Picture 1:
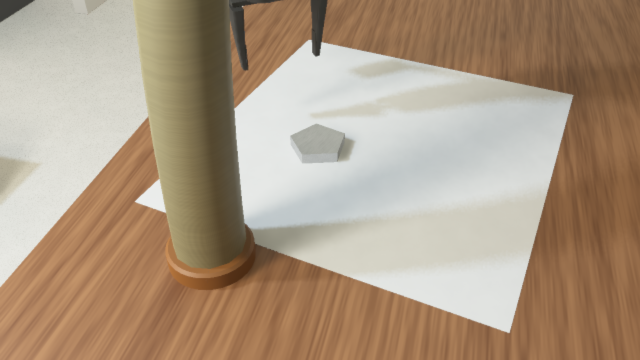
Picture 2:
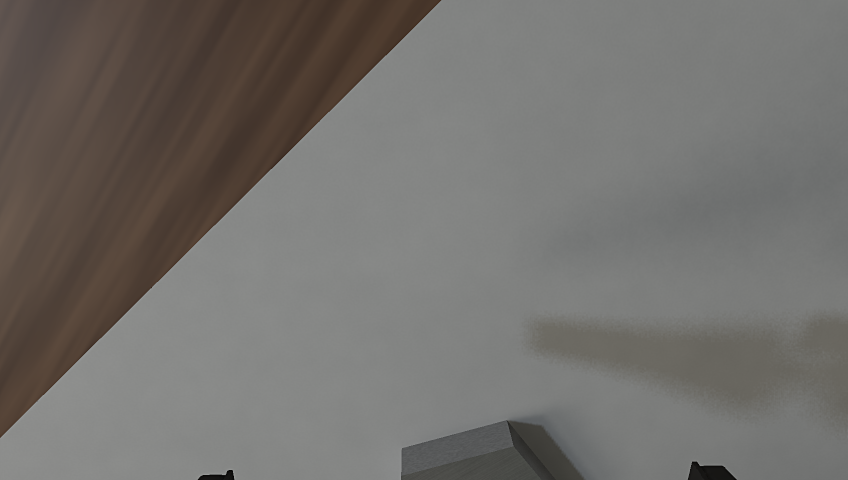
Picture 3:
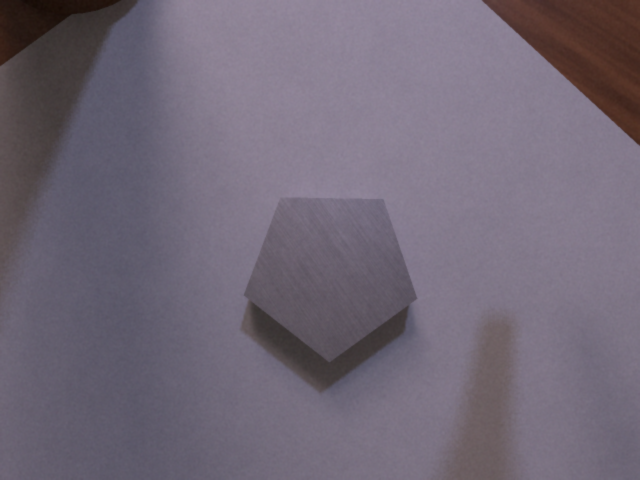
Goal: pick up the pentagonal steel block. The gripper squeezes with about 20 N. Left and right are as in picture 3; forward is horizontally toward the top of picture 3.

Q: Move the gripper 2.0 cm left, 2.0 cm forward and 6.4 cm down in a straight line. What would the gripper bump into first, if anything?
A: Nothing
